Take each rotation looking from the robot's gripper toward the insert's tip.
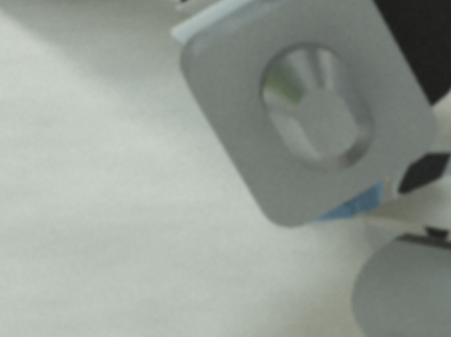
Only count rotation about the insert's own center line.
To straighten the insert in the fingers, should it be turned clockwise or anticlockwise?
anticlockwise
